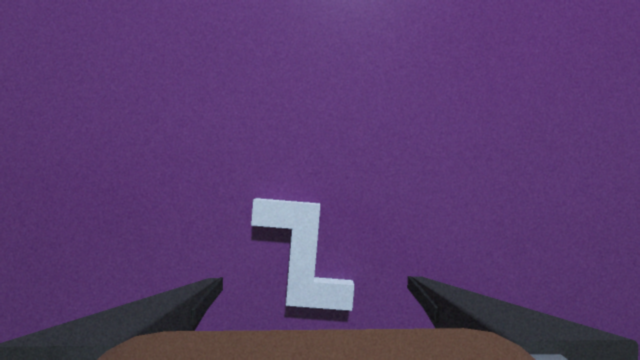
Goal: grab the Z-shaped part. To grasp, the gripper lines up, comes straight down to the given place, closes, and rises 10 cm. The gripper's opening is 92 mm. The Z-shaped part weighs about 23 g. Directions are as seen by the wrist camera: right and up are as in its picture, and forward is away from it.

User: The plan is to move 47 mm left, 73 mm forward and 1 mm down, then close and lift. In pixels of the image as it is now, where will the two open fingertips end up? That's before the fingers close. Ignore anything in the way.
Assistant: (192, 250) and (315, 250)

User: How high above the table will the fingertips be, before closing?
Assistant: 7 mm

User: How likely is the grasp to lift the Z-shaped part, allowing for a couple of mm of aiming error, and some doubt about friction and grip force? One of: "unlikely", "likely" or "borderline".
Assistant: borderline
